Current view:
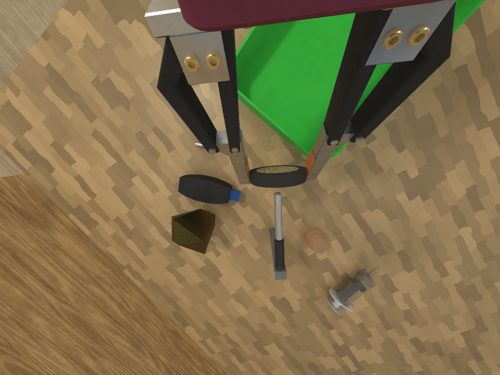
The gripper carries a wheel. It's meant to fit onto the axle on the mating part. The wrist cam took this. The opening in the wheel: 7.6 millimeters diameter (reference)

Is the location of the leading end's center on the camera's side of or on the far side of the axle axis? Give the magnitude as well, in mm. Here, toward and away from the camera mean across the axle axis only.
Unclear from this view: somewhere between 3.0 mm to the camera's side and 11.0 mm to the far side. A closer look or another angle would help.
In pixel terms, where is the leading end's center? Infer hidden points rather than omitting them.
(277, 180)
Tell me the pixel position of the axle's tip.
(277, 192)
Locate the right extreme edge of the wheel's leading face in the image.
(306, 179)
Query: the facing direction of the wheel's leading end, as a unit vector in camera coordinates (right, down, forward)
[0.08, 0.96, 0.26]
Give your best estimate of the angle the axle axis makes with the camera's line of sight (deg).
73°
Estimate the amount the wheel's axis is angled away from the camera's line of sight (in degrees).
77°
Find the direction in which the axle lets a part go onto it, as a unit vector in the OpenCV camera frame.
[0.08, 0.96, 0.26]
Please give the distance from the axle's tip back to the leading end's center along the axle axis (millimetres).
11.4 mm
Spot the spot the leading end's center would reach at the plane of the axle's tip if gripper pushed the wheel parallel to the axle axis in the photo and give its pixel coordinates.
(277, 192)
